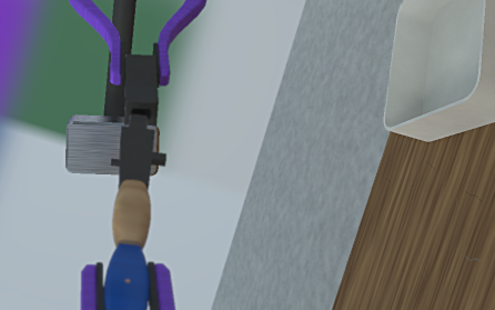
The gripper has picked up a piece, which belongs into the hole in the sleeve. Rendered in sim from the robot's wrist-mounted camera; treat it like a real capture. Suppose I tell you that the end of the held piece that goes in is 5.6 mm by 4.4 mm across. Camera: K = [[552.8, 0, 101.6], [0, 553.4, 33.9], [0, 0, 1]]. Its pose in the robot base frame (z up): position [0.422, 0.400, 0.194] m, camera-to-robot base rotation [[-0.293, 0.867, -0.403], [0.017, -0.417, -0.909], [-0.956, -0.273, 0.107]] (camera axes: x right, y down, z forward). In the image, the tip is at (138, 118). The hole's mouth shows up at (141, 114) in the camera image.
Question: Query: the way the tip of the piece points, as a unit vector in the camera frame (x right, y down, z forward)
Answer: [0.10, -0.57, 0.82]

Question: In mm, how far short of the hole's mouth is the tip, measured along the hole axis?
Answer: 3.0 mm

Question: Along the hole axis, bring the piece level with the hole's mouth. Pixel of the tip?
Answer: (138, 111)

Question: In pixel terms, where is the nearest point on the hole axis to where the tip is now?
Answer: (141, 120)

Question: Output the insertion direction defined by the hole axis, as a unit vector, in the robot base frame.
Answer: [-0.82, -0.53, 0.20]

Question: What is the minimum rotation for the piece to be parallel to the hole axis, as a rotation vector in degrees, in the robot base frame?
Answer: [-1, 3, 2]

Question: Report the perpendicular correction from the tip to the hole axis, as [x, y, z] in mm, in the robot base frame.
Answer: [0.2, -0.7, -1.1]

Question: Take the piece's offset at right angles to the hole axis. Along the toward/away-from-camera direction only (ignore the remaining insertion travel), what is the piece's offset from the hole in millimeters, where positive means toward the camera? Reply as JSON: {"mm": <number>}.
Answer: {"mm": 0.9}

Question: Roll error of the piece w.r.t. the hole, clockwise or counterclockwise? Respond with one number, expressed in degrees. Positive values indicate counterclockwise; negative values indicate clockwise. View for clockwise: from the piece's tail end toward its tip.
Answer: -3

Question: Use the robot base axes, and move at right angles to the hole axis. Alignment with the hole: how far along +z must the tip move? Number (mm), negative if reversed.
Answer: -1.1

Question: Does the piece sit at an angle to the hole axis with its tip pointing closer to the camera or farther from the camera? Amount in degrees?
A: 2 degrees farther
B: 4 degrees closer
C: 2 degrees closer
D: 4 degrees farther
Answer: C

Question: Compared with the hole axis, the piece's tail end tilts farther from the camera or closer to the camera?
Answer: farther

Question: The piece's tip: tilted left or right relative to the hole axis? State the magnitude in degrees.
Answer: right, 4 degrees

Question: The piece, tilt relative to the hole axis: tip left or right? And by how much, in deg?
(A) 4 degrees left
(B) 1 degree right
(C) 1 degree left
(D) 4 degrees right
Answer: D

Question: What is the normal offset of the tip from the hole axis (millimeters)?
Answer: 1.3 mm
